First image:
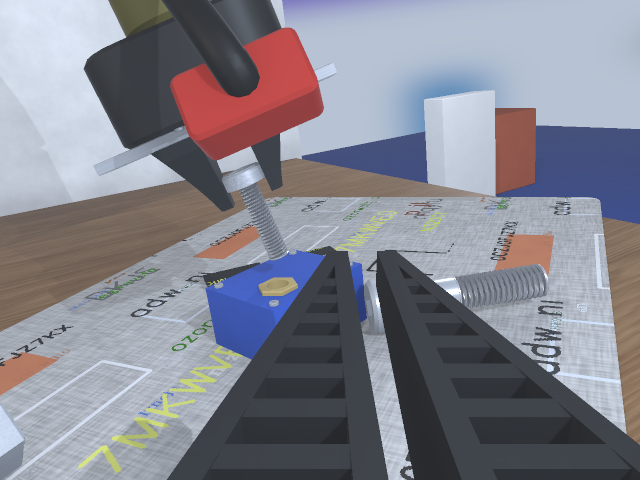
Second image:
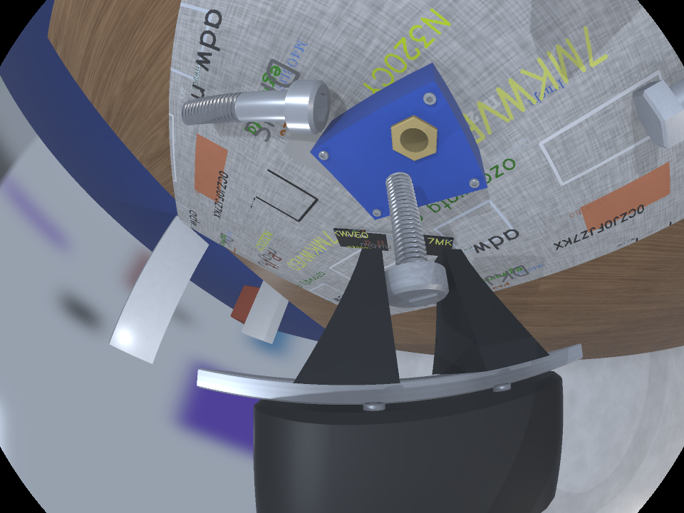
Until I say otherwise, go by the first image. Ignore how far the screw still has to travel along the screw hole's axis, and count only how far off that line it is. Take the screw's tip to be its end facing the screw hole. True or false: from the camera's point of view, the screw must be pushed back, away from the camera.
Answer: False
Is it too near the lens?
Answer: No
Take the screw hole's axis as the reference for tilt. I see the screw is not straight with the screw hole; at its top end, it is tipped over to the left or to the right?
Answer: It is tipped to the left.
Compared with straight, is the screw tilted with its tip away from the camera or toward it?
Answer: It's tilted with its tip toward the camera.
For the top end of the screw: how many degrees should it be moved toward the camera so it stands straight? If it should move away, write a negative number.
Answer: +3.8°
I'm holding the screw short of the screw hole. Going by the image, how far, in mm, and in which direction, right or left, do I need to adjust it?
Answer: 3.5 mm, left
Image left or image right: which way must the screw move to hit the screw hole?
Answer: Image left
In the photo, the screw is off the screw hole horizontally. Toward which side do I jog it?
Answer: The left side
